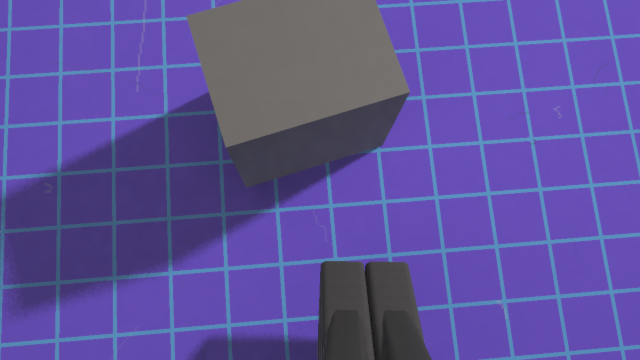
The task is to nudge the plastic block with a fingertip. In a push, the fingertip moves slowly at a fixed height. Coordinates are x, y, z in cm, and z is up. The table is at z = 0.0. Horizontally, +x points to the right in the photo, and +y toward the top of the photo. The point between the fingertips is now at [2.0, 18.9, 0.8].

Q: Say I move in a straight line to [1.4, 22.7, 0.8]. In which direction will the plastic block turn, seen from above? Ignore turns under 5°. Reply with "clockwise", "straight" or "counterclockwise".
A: counterclockwise
